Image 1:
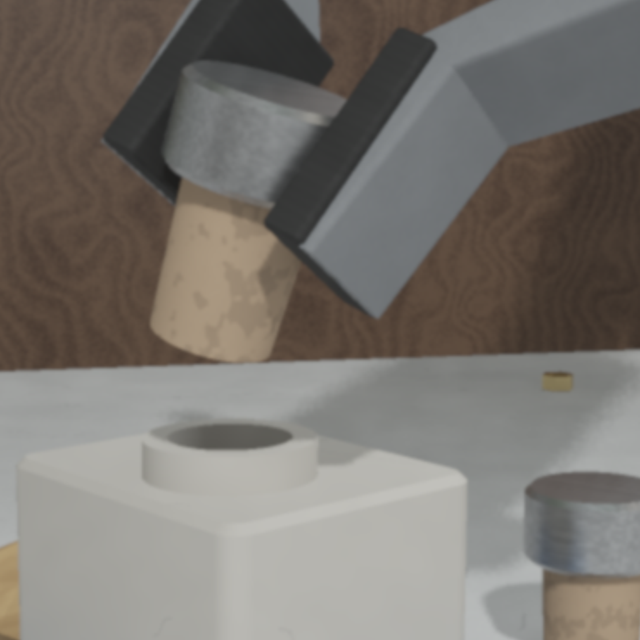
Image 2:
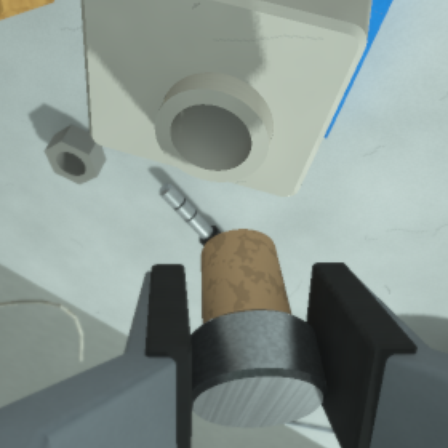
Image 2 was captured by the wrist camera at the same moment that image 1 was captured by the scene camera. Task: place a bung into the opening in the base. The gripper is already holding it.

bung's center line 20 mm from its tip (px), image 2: (248, 335)
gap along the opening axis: 0.0173 m
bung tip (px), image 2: (238, 254)
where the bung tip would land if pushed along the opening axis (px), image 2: (253, 196)
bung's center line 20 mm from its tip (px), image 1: (250, 192)

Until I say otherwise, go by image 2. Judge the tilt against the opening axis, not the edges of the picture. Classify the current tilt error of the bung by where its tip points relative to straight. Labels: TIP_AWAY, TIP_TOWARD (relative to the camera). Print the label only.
TIP_AWAY

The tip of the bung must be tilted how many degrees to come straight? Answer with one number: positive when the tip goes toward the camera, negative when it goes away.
+7°

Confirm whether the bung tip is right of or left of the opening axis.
right

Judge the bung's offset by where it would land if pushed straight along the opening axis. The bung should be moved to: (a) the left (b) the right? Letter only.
a
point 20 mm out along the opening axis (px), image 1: (229, 298)
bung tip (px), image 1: (210, 337)
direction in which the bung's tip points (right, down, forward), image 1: [-0.29, 0.92, 0.28]
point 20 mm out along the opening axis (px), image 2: (185, 208)
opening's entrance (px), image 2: (210, 139)
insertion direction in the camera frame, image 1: [-0.01, 0.99, 0.15]
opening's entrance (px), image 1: (230, 436)

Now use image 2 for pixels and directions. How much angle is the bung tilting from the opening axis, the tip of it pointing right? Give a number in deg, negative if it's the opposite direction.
-17

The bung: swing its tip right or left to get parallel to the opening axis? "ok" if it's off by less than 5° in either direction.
right
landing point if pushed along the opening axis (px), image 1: (211, 467)

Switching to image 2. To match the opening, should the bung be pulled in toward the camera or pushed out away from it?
Pulled in

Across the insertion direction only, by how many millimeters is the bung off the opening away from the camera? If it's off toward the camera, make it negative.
+12.9 mm
